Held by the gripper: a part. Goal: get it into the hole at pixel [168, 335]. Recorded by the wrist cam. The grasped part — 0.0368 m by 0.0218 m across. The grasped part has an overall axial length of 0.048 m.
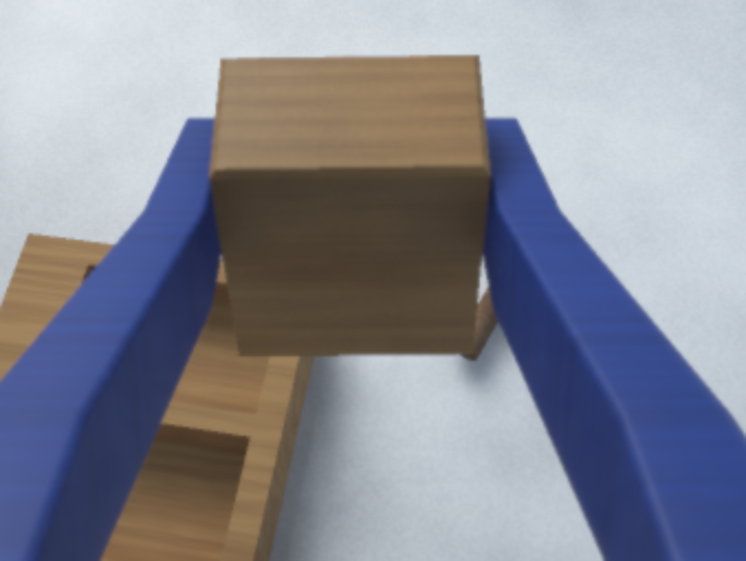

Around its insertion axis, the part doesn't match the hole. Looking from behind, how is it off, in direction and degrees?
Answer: Counter-clockwise by 11°
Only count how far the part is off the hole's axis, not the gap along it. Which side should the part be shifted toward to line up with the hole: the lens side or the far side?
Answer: the far side
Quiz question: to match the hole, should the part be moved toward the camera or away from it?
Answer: Away from it
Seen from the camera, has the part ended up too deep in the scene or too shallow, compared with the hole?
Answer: Too shallow
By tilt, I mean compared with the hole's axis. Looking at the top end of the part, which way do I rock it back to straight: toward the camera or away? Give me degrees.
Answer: Toward the camera, 4°
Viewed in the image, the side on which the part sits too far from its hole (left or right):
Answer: Right
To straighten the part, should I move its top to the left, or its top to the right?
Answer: Top to the left
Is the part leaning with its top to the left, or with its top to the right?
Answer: Top to the right
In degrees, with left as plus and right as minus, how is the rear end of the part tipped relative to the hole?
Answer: -4°
